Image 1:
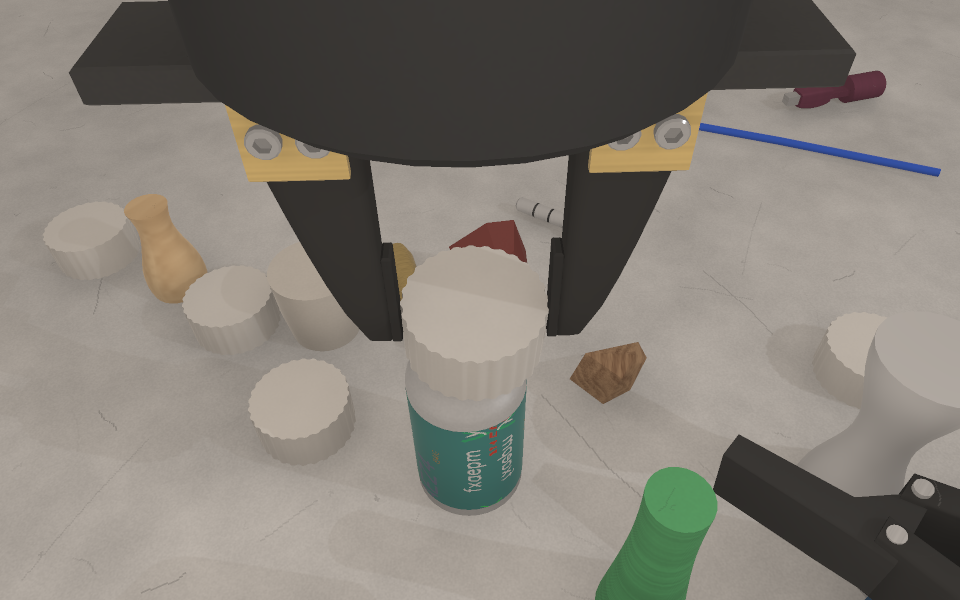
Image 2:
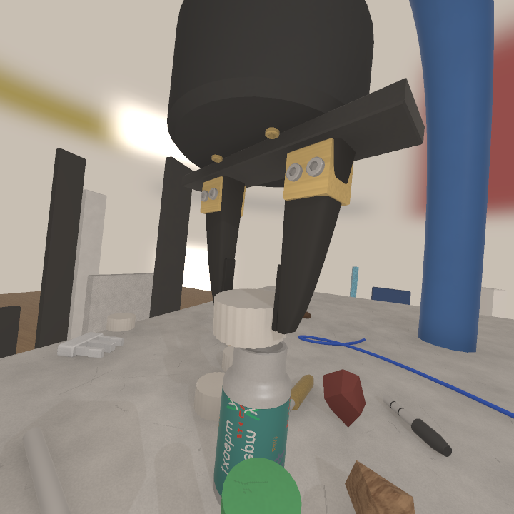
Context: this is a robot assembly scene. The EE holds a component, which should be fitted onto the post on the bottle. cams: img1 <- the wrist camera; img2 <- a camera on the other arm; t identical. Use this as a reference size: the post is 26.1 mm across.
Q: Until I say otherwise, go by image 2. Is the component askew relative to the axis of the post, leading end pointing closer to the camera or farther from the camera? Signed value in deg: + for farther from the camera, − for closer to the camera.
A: 5.7
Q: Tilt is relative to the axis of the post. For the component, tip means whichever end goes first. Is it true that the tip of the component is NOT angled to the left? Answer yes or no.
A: yes
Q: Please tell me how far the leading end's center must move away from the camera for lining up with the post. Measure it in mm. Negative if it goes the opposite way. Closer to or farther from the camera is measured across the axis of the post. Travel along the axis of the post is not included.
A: 9.5
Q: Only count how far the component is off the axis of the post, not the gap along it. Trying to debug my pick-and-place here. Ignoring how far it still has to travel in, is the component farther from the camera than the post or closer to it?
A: Closer
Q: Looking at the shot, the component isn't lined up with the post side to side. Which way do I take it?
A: Right
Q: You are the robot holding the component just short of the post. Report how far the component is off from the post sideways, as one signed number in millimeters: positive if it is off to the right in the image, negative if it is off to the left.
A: -5.8 mm
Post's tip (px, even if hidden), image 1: (463, 329)
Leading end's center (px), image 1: (473, 340)
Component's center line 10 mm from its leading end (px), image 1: (474, 315)
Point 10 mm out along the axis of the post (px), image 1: (462, 302)
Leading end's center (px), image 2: (249, 330)
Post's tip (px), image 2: (261, 342)
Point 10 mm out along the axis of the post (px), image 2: (263, 322)
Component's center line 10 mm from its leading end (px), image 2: (250, 309)
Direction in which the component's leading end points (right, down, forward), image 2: [-0.05, 1.00, 0.09]
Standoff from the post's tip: 8.2 mm
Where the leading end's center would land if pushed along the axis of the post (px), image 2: (248, 348)
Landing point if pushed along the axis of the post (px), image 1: (474, 362)
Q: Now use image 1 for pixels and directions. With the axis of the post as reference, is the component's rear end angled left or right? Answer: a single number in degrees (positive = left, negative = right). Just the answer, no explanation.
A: -1.9
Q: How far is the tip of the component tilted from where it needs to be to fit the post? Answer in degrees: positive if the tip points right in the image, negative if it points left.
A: -1.9°
